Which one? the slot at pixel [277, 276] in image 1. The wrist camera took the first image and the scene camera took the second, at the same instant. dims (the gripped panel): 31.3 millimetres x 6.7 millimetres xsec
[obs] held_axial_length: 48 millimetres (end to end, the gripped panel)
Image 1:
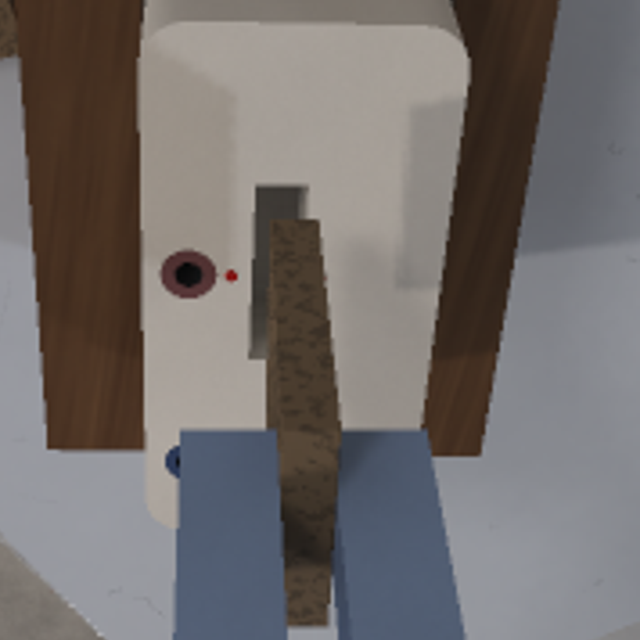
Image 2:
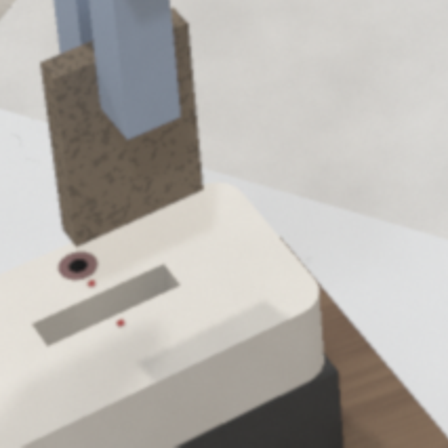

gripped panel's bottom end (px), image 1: (291, 315)
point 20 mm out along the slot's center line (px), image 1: (281, 346)
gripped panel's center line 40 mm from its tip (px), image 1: (303, 491)
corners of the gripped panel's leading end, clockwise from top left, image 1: (270, 219), (318, 219), (309, 402), (265, 402)
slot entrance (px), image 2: (106, 304)
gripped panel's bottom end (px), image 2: (133, 210)
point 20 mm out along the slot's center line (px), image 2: (97, 239)
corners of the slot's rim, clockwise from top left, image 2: (31, 323), (163, 263), (181, 285), (47, 346)
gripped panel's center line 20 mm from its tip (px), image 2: (126, 142)
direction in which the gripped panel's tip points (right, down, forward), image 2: [-0.01, 0.82, 0.57]
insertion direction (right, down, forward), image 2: [0.00, 0.82, 0.58]
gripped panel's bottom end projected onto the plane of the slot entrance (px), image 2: (143, 290)
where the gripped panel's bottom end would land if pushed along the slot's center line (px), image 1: (285, 228)
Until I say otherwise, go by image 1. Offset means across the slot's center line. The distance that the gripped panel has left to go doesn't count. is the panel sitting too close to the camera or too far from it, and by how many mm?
too close to the camera, 9 mm
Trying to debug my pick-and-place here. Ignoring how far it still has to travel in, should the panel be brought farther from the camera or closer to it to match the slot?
Farther
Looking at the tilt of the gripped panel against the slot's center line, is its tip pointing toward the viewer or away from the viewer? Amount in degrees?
away, 1°
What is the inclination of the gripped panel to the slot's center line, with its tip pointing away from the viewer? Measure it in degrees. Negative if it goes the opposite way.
1
